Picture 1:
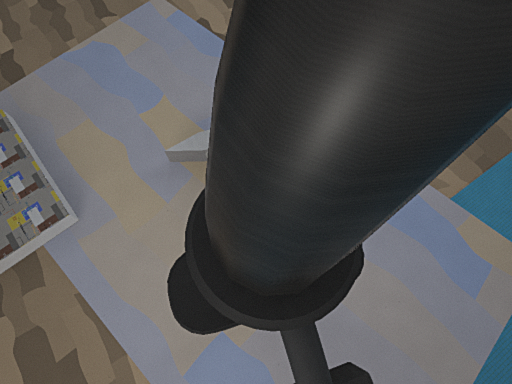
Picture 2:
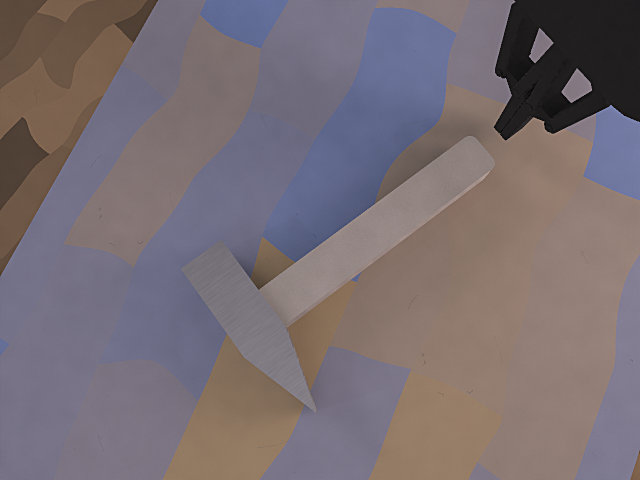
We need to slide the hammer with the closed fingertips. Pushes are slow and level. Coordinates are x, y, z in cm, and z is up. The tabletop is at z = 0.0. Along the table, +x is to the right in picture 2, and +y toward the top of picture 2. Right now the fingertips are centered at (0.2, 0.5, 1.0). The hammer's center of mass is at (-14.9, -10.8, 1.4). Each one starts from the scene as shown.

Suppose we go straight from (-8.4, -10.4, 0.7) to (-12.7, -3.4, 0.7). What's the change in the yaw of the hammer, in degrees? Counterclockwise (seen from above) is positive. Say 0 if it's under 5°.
47

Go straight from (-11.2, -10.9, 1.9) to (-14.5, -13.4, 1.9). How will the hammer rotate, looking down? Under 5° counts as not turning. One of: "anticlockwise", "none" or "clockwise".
clockwise

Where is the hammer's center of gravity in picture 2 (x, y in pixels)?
(260, 310)

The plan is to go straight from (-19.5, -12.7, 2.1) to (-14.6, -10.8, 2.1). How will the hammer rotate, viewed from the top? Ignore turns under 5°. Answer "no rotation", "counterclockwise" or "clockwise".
no rotation

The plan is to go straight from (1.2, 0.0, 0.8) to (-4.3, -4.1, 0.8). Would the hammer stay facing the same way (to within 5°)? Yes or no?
Yes

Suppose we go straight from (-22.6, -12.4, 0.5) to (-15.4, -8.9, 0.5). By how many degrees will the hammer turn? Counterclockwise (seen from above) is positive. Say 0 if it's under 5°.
-29
